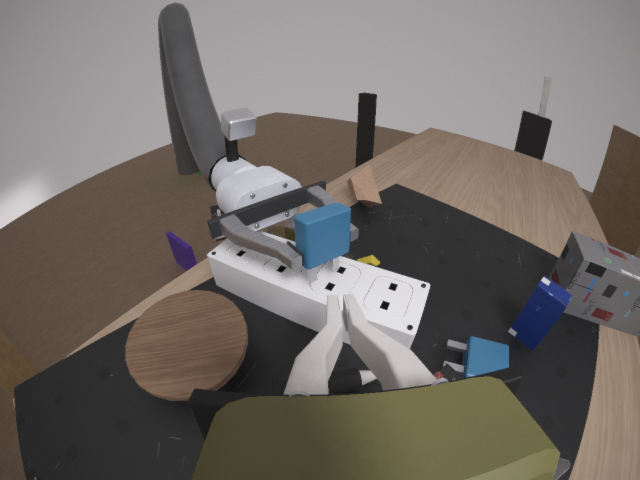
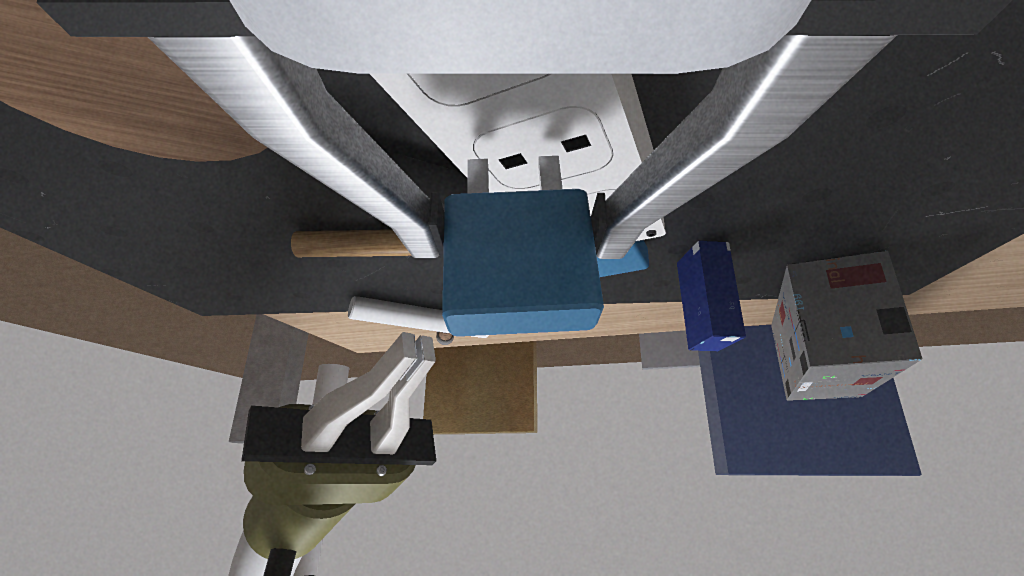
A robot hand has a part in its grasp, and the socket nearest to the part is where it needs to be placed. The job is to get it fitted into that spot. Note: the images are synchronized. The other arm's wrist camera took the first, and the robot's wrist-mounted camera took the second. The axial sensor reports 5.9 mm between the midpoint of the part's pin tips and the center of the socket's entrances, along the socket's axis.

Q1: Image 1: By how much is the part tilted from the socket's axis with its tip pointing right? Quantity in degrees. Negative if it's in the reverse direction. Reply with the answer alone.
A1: 1
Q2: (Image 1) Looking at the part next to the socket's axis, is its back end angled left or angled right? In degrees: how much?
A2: left, 1°
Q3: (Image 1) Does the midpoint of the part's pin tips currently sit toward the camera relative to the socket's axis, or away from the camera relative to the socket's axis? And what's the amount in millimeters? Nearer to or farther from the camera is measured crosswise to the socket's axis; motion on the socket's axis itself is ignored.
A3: toward, 4 mm
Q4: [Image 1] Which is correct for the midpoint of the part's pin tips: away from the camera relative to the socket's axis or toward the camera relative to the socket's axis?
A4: toward
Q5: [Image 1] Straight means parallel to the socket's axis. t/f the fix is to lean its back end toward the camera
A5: true
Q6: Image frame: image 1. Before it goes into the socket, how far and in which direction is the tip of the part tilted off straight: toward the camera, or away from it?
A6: 6° toward the camera
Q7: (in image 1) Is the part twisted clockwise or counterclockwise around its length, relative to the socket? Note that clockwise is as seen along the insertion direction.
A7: clockwise
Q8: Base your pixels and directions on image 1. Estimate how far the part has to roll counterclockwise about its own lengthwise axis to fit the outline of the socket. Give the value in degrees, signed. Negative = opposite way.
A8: 24
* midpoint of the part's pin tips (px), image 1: x=323, y=275
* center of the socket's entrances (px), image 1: x=335, y=278
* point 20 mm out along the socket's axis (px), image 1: x=336, y=259
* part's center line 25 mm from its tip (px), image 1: x=323, y=248
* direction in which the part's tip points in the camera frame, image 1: [0.01, 0.87, 0.50]
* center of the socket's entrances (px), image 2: x=543, y=152
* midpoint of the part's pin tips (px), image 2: x=513, y=160
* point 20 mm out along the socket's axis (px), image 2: x=544, y=205
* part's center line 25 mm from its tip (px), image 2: x=517, y=227
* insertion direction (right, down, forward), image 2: [0.01, -0.93, 0.37]
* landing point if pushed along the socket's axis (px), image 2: x=513, y=145
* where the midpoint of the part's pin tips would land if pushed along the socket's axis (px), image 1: x=323, y=280
